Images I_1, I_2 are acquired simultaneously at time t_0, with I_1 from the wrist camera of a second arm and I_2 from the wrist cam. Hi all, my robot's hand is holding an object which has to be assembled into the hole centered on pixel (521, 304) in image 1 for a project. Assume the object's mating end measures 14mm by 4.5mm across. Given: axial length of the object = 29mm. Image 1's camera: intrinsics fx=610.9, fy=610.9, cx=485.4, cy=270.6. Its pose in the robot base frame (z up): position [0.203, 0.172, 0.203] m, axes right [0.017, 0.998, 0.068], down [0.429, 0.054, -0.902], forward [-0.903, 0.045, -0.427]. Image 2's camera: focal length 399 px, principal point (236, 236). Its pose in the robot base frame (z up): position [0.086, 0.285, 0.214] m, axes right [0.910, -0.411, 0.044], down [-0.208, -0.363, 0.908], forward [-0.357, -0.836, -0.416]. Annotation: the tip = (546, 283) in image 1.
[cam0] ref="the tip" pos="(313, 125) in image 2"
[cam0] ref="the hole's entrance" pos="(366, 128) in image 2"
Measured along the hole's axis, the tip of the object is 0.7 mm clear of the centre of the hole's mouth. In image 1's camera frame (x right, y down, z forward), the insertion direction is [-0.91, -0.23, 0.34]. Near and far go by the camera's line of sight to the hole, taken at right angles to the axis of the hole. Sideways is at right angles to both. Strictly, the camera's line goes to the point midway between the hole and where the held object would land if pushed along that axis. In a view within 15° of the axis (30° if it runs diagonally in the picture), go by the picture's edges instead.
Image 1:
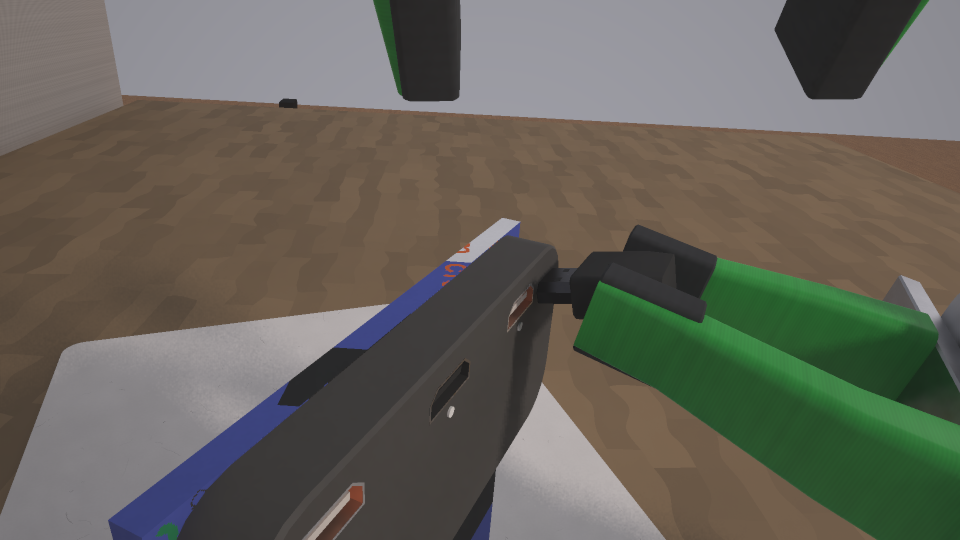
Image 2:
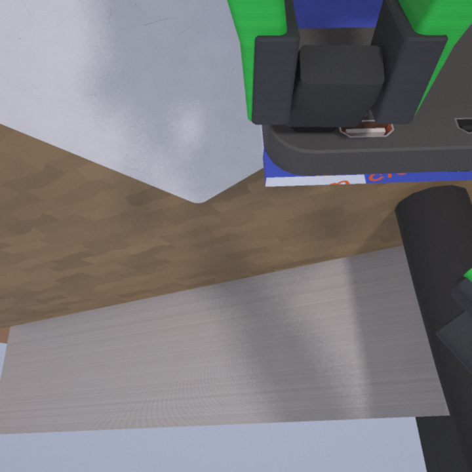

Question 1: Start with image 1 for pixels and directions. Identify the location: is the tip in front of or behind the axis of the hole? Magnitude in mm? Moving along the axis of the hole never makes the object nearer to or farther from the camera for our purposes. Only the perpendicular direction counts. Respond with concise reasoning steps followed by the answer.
Image 1: tip at (546, 283), hole at (521, 304)
Image 2: tip at (313, 125), hole at (366, 128)
Let g be the gap along the axis, d the offset away from image 1's camera, and s the offset downward in image 1
s ≈ -6.1 mm
In image 1 it looks 4.4 mm out along the axis: 0.96 g + 0.27 d + 0.01 s = 4.4
In image 2 it looks -13.8 mm across the axis (right is positive): -1.0 d - 0.03 s = -13.8
Solving: g = 0.7 mm, d = 14.0 mm
So: 14.0 mm behind
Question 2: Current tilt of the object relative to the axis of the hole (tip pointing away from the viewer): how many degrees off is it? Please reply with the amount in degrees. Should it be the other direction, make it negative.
7
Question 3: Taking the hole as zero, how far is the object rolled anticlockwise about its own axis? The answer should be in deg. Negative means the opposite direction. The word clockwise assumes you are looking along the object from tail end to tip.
-2
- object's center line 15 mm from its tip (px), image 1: (608, 284)
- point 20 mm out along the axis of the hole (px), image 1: (611, 329)
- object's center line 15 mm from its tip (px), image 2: (326, 97)
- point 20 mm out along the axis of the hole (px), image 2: (392, 73)
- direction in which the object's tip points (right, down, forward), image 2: [-0.02, 0.18, 0.98]
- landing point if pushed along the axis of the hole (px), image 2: (312, 126)
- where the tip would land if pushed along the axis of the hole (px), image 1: (543, 282)
